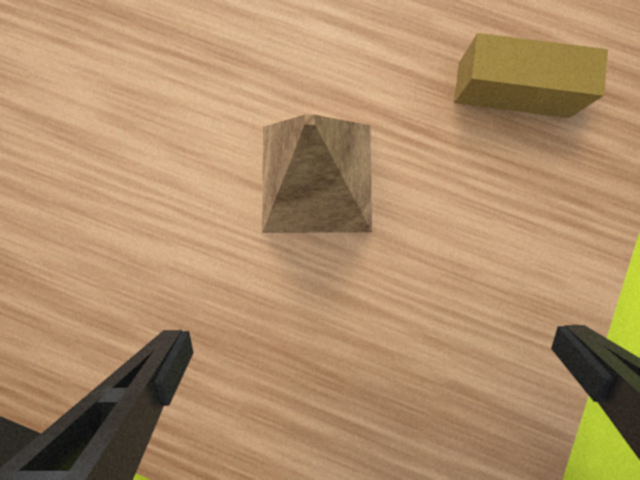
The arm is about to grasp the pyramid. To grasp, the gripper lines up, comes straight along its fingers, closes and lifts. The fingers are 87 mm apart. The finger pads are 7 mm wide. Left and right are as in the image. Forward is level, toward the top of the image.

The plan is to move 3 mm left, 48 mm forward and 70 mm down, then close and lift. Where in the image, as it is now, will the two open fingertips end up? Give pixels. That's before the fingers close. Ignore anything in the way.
(245, 201) and (442, 197)

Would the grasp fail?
No

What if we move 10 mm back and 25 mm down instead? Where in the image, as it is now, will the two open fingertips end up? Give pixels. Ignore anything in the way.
(221, 360) and (504, 357)

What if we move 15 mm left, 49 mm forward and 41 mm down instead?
(195, 183) and (434, 178)

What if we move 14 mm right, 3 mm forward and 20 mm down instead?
(264, 320) and (560, 316)

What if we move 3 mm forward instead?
(192, 327) and (552, 322)

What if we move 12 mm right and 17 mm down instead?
(256, 332) and (561, 328)

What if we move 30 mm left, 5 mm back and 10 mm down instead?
(94, 354) and (416, 350)
